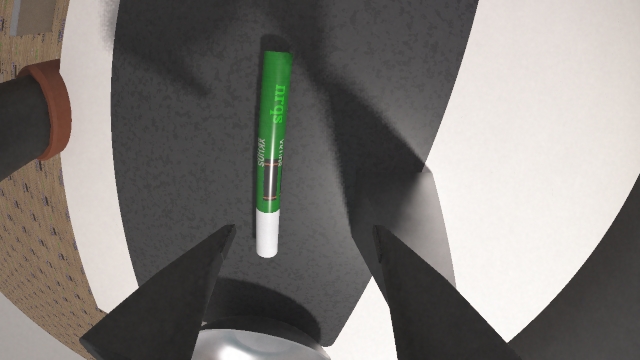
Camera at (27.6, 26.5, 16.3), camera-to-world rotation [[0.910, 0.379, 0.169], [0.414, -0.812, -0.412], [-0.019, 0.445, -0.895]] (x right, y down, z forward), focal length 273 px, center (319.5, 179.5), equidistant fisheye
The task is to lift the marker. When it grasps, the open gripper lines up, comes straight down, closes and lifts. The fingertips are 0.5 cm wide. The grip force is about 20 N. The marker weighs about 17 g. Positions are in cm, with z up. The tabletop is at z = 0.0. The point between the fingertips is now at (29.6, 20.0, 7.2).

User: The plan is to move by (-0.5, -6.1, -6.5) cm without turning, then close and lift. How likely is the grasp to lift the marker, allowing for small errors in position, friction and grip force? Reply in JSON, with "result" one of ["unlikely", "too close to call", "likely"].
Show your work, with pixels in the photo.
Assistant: Open fingertips: (233, 232) and (310, 233)
Their height above the table: 0.7 cm
Way in: clear.
The fingers overlap it by 0.9 cm from their tips.
Width at the pads: 1.6 cm
Once gripped, the pads press on it about 5° from head-on.
Weight: about 17 g
Center of mass: (269, 166), 5.3 cm horizontally from the middle of where it's gripped
The pads can hold that.
Answer: {"result": "likely"}
